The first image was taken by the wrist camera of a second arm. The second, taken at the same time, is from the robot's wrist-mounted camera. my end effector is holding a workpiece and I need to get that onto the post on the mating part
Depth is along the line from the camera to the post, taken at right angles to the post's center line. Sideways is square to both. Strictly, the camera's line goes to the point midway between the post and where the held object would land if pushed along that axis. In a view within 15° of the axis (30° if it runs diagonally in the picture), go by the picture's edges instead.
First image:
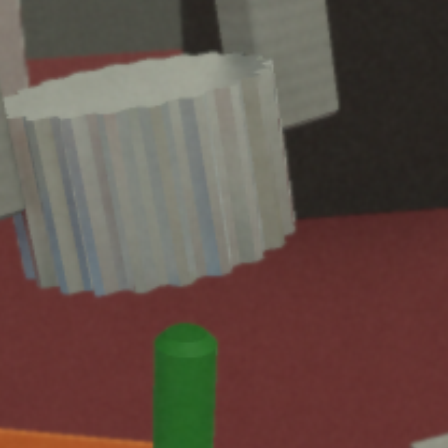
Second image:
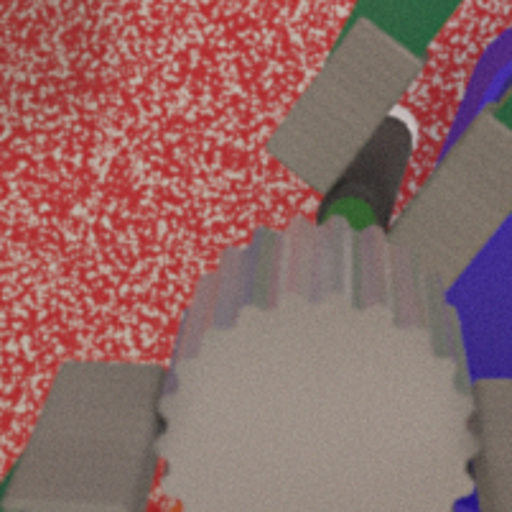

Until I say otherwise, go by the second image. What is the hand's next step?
Tilt the workpiece's back end 9° to the left and 7° toward the viewer, pivoting on its leading end. Shift the workpiece 2 mm to the left and 3 mm toward the viewer. Then guide it straight on.
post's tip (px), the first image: (186, 332)
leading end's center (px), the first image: (158, 242)
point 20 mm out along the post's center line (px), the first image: (191, 141)
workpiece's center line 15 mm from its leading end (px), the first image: (132, 95)
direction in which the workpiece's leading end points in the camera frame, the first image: [0.16, 0.95, 0.28]
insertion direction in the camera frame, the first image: [-0.03, 0.93, 0.36]
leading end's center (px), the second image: (320, 350)
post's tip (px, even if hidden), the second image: (324, 283)
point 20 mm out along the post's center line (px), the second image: (296, 346)
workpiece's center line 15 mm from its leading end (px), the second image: (316, 438)
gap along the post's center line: 9 mm
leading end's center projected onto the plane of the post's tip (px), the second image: (330, 322)
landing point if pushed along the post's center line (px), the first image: (157, 319)
